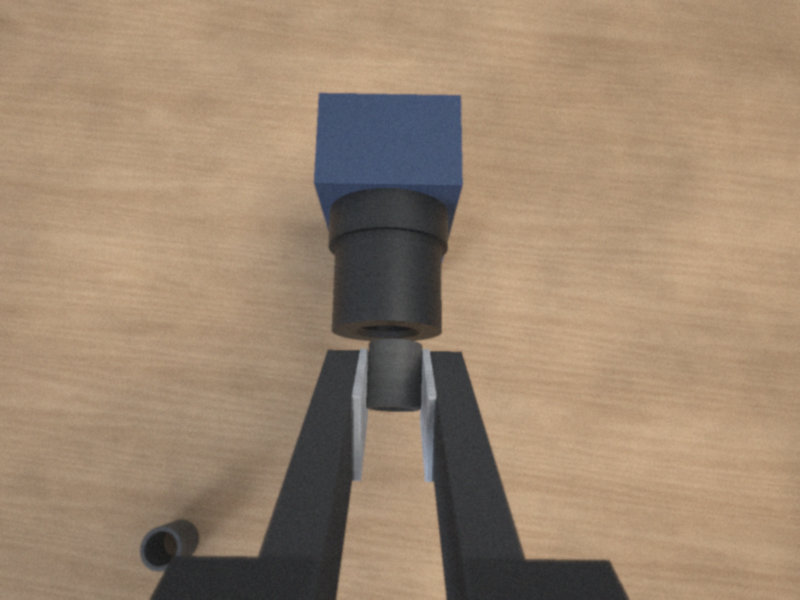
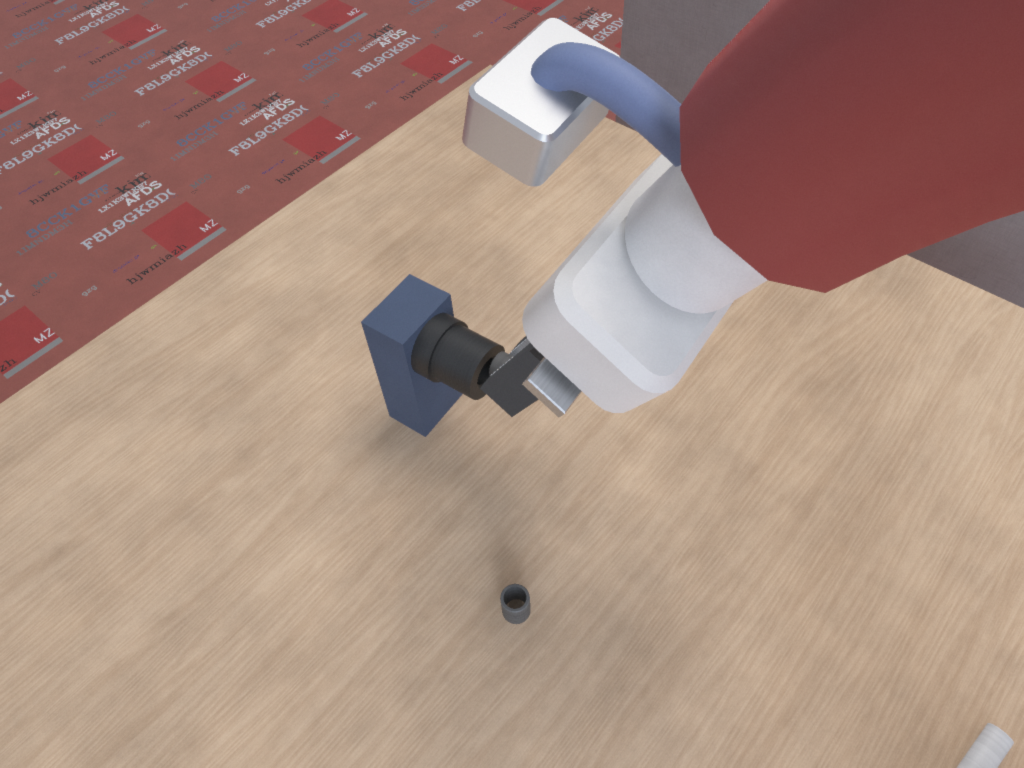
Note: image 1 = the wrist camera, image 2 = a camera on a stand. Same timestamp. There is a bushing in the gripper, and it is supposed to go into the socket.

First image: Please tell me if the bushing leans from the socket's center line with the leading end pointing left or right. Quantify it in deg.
right, 1°

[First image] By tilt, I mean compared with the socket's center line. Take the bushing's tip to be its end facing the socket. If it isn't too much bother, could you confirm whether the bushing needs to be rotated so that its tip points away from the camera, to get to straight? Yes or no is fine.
No

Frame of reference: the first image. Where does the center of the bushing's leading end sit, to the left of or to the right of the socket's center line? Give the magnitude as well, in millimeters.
right, 2 mm

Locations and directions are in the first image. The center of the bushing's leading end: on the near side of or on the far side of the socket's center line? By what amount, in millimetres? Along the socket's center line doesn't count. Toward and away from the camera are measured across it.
near side, 8 mm
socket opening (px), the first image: (386, 332)
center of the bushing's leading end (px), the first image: (395, 345)
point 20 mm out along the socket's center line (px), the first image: (385, 402)
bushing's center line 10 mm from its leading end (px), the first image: (394, 381)
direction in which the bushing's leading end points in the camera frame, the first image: [0.03, -0.96, 0.29]
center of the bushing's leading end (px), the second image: (497, 364)
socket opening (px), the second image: (487, 372)
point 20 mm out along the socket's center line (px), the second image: (520, 389)
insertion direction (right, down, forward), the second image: [-0.83, -0.43, 0.36]
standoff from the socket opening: 5 mm
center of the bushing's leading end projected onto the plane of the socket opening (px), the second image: (489, 360)
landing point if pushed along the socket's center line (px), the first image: (395, 326)

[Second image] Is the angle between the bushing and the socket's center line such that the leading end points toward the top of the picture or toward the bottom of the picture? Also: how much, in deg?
0°
